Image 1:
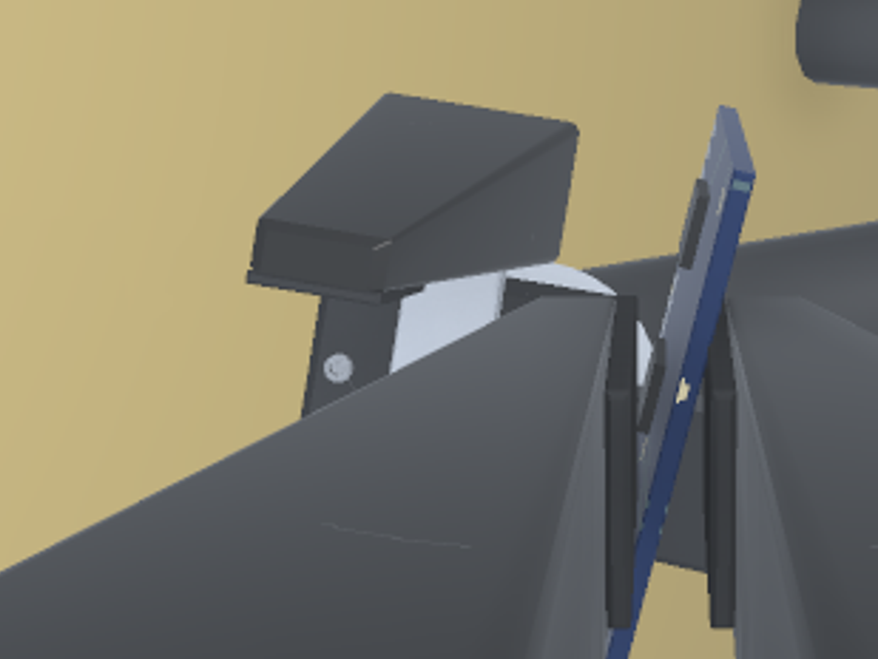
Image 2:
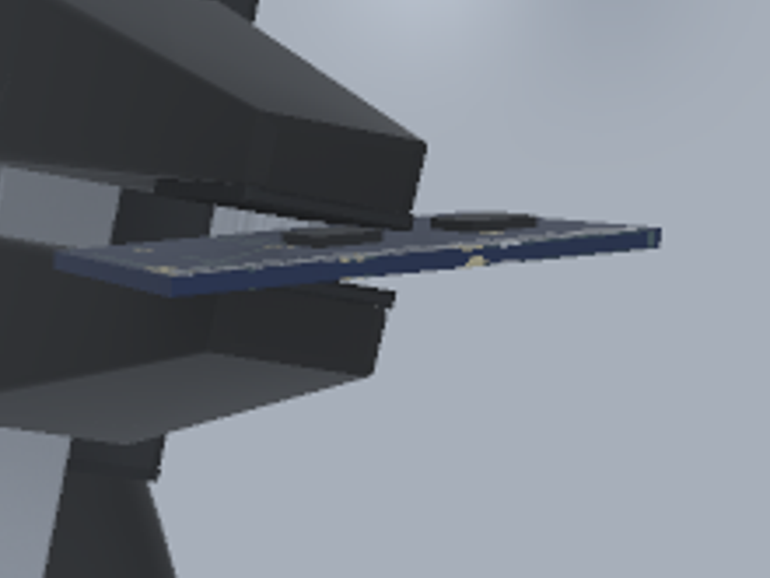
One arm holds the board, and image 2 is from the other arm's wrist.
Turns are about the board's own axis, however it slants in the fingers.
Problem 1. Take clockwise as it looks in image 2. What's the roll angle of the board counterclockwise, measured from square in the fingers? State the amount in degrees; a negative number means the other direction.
14
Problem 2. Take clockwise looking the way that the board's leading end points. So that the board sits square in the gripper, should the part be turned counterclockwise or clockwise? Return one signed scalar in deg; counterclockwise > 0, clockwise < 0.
14
